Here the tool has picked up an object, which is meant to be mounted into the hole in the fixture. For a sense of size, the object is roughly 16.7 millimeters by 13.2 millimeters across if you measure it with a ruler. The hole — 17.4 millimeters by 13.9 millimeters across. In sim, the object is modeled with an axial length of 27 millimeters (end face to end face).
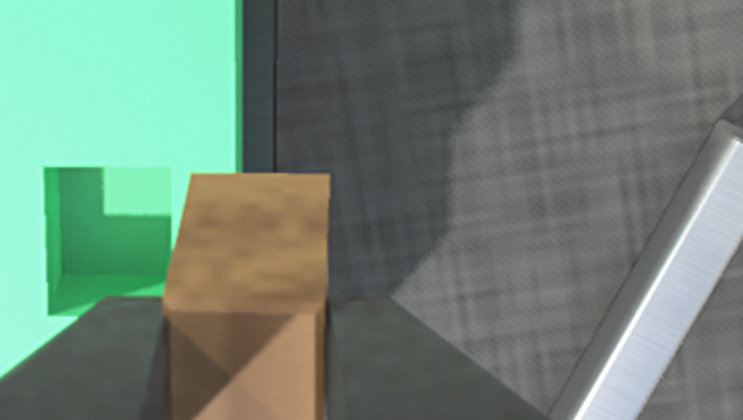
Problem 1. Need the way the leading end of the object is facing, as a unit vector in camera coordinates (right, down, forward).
[0.06, -0.32, 0.95]

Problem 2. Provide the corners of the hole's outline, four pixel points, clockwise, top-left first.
[42, 166], [171, 167], [173, 317], [47, 316]

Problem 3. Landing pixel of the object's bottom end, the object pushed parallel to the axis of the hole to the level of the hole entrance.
[263, 182]

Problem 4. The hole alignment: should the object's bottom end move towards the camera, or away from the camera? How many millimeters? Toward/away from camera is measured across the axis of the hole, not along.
9.8 mm away

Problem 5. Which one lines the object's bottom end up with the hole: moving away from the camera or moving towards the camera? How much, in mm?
9.8 mm away

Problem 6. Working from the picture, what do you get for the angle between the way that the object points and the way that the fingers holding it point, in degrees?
9

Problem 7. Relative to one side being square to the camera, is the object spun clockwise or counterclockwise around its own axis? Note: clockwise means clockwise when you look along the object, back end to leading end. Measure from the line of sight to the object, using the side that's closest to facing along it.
counterclockwise

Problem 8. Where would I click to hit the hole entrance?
[108, 242]

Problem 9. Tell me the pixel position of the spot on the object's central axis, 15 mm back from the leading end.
[251, 325]

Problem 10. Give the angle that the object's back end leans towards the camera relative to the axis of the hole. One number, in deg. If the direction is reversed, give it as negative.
-5

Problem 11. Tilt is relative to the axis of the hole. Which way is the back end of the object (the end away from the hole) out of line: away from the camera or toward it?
Away from the camera

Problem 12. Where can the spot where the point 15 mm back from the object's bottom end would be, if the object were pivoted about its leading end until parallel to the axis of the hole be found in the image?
[257, 311]

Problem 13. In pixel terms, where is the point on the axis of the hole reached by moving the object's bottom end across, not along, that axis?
[88, 314]

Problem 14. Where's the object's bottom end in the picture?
[260, 249]

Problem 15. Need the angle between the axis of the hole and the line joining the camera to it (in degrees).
22

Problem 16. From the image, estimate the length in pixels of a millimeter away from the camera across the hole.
8.6
